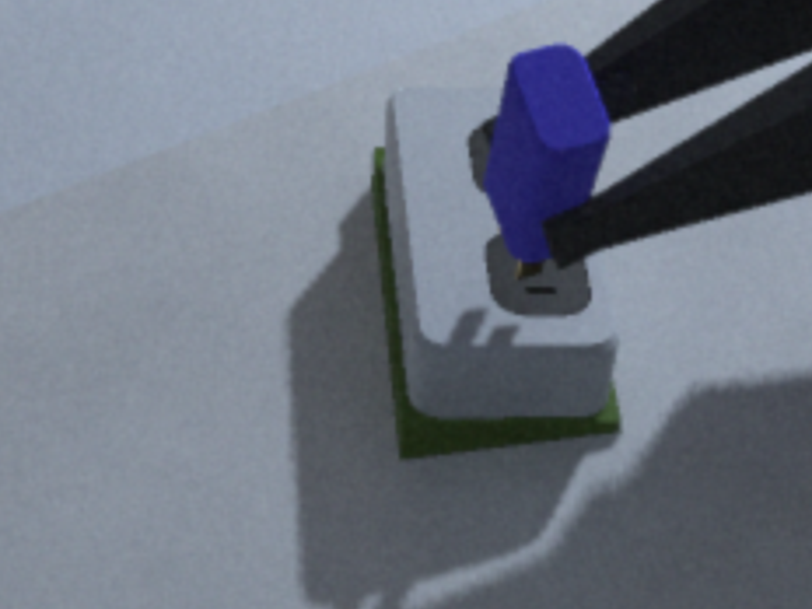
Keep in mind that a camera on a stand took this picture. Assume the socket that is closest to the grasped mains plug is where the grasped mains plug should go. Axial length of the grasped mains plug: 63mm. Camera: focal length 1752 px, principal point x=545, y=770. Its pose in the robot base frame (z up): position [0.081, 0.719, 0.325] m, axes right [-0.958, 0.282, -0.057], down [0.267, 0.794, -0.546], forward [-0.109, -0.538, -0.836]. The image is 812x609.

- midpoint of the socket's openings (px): x=537, y=273
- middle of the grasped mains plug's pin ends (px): x=519, y=251
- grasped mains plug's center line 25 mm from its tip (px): x=534, y=196
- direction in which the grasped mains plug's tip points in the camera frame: [-0.15, 0.22, 0.96]
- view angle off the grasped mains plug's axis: 30°
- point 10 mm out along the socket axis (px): x=541, y=240
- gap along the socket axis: 0.97 cm
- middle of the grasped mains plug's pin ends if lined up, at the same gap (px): x=541, y=241
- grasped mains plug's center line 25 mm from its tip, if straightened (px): x=529, y=164
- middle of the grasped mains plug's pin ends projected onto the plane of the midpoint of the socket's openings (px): x=515, y=283

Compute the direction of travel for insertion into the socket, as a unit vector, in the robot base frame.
[0.16, -0.03, -0.99]

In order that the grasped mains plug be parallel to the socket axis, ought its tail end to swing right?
no

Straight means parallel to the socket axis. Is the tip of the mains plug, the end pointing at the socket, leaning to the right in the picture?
No

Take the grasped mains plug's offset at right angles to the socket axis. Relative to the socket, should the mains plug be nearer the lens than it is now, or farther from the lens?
Farther

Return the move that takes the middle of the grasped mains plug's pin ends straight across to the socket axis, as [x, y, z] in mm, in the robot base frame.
[-6.5, -2.9, -1.0]

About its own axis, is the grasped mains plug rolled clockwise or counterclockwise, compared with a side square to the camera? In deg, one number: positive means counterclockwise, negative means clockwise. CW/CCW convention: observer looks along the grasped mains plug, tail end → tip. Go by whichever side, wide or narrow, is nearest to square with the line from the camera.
33

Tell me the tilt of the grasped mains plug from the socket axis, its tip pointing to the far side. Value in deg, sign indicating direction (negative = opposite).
21

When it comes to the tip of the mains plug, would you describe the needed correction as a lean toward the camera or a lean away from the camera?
Toward

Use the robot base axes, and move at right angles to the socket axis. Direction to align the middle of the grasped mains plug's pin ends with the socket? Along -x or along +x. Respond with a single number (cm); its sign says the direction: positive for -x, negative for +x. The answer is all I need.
0.65

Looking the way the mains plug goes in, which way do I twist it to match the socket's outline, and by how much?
Clockwise, 16°

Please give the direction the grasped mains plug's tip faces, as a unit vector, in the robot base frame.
[0.10, -0.38, -0.92]

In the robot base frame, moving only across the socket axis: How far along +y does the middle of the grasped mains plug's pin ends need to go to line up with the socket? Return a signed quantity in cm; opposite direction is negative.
-0.29
